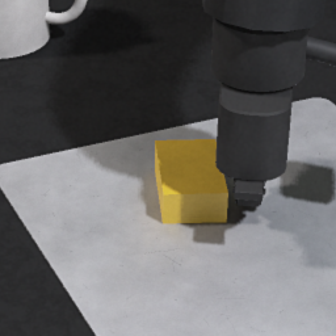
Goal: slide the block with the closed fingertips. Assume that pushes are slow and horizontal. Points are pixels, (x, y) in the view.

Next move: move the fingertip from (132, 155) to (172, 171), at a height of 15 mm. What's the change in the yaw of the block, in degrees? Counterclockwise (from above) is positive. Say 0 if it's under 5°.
-10
